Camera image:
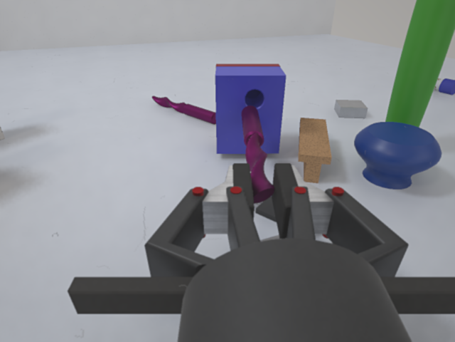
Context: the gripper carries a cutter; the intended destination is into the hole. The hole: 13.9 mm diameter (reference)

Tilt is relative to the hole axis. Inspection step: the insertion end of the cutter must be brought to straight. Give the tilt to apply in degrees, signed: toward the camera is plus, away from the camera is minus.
-2°

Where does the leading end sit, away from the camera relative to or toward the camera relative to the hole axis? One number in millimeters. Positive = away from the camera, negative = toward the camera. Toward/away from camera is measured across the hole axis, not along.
7.2

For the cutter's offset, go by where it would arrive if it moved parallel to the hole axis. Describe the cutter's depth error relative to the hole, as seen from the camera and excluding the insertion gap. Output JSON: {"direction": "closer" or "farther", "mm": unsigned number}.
{"direction": "farther", "mm": 7.2}

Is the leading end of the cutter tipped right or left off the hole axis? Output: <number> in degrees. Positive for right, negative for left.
1
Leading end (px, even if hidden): [249, 113]
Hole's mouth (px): [254, 99]
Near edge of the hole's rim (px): [252, 90]
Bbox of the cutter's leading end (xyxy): [242, 106, 256, 119]
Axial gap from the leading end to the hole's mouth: 5.4 mm
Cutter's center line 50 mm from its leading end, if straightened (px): [255, 143]
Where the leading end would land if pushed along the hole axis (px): [249, 110]
